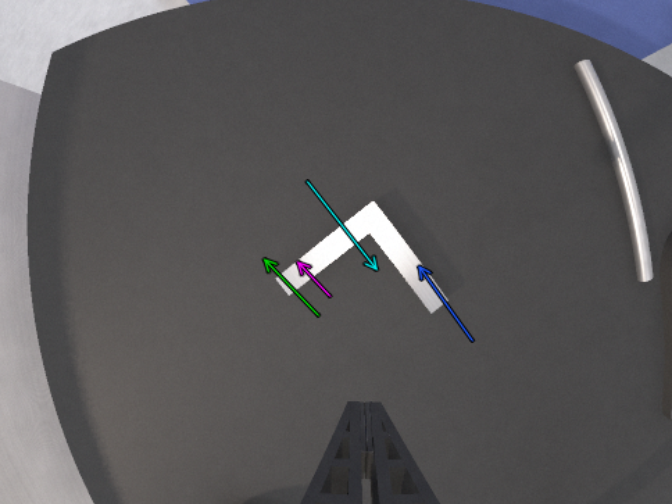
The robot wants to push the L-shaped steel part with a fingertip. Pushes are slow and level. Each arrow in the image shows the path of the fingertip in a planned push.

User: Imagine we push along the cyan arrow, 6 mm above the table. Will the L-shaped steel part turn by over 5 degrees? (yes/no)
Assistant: no
